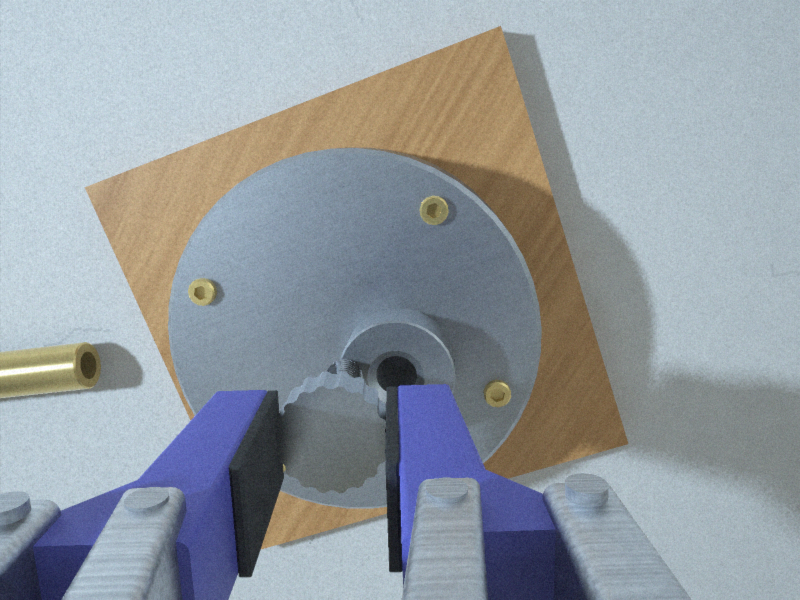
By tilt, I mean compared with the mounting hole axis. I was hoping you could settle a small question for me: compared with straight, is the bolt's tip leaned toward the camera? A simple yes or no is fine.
No
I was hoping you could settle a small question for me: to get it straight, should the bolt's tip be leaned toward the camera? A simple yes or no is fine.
Yes
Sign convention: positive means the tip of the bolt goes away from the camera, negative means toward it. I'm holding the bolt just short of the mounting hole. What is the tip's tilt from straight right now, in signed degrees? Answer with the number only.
2
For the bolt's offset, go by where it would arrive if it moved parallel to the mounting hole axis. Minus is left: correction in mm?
10.6 mm
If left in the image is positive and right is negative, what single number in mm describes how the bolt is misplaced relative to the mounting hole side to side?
+10.6 mm
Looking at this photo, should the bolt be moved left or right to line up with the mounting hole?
It should be moved right.
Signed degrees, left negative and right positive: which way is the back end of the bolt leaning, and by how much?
+4°
